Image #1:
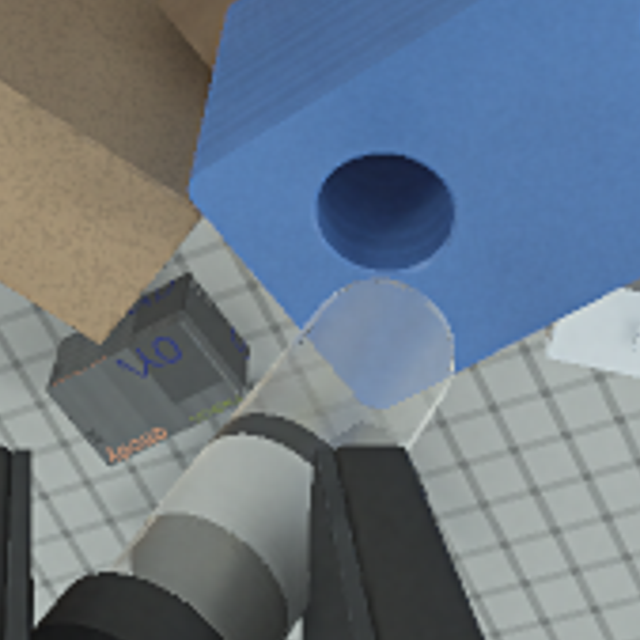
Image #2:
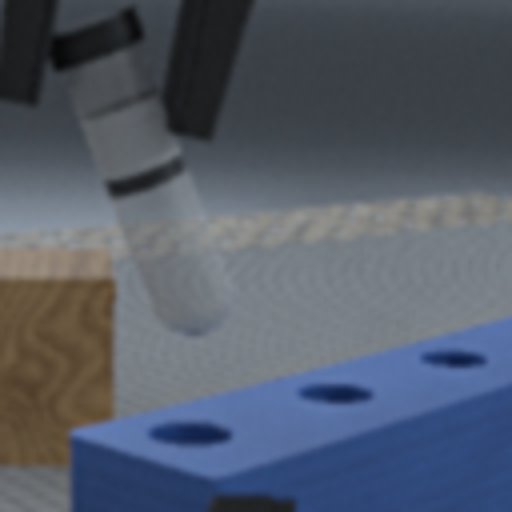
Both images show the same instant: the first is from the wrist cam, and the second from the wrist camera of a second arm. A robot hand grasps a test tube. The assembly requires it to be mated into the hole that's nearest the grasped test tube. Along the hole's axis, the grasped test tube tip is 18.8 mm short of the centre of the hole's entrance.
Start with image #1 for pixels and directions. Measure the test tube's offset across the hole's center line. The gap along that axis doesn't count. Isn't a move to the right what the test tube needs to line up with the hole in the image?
No

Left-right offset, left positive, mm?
-2.4 mm

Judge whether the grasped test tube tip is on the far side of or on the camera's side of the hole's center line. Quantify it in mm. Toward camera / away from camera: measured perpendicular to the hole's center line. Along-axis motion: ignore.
0.2 mm to the far side
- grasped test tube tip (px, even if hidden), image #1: (406, 316)
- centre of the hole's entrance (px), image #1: (384, 215)
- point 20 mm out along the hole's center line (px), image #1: (382, 320)
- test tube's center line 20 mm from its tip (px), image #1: (324, 428)
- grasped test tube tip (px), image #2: (205, 331)
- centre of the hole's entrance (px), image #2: (190, 433)
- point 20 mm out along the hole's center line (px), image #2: (191, 325)
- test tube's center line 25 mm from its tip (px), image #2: (155, 202)
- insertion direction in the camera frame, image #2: [-0.03, 1.00, 0.05]
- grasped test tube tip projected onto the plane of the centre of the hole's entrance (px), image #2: (204, 433)
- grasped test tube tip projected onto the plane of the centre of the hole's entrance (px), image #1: (406, 217)
